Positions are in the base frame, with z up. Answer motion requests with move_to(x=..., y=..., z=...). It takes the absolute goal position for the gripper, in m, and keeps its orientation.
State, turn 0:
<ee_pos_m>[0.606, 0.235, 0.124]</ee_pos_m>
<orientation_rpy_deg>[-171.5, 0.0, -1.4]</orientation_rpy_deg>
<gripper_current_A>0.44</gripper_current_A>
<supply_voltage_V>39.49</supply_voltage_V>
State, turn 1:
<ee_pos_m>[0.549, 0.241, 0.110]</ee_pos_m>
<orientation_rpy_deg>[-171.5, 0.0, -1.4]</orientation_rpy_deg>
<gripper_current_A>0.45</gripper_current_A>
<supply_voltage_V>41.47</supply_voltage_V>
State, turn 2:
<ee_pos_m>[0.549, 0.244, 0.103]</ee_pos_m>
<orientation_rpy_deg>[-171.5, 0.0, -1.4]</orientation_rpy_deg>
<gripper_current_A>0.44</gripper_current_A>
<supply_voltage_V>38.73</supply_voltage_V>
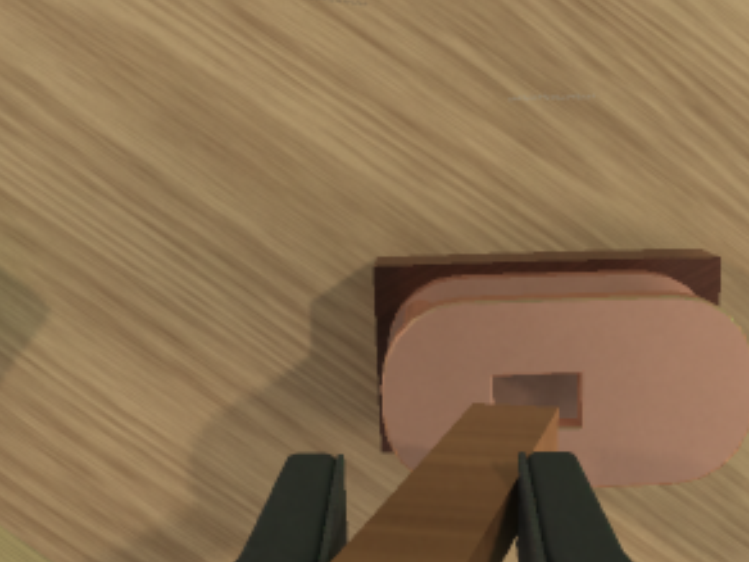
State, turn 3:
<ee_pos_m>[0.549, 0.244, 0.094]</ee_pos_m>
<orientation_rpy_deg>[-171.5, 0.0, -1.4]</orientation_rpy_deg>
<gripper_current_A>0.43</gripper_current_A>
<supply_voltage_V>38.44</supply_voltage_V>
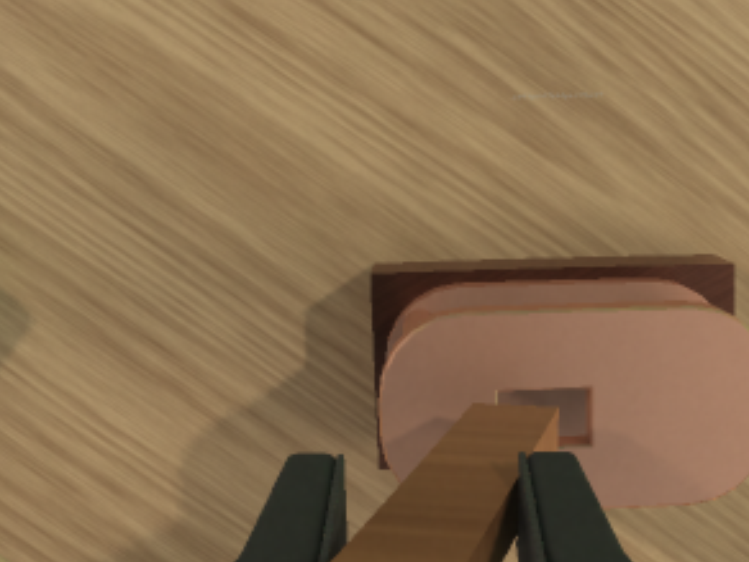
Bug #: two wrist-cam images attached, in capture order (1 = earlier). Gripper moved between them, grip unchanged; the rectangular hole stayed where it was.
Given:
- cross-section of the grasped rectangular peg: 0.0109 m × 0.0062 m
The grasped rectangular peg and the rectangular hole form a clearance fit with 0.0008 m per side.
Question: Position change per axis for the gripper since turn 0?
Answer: [-0.057, 0.009, -0.030]
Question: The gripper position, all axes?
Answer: [0.549, 0.244, 0.094]
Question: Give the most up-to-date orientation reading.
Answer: [-171.5, 0.0, -1.4]
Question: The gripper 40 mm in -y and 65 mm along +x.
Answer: move_to(x=0.614, y=0.204, z=0.094)
